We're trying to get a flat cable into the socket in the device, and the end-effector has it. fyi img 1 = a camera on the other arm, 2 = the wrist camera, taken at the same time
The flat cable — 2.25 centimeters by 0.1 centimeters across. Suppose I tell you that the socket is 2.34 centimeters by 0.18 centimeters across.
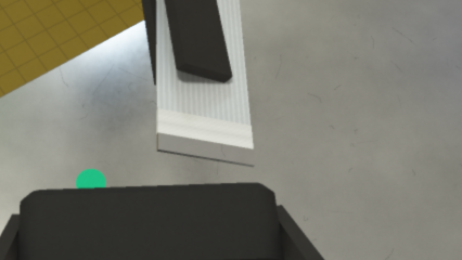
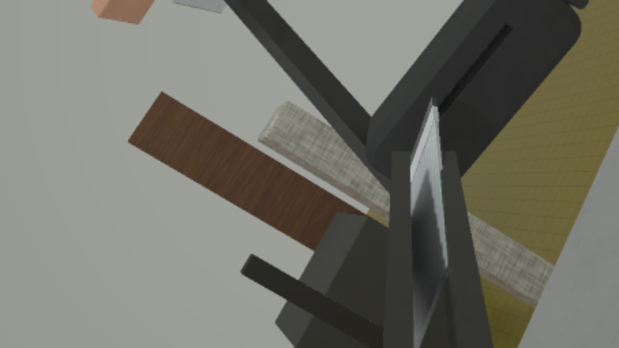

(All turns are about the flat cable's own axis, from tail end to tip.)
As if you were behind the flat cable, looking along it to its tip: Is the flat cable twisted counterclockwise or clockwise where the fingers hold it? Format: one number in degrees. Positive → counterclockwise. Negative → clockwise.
-18
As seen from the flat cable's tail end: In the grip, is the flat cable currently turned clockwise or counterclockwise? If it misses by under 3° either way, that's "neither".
clockwise
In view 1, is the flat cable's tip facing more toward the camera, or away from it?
toward
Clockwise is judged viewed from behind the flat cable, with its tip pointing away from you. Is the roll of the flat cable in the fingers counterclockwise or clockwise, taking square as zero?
clockwise
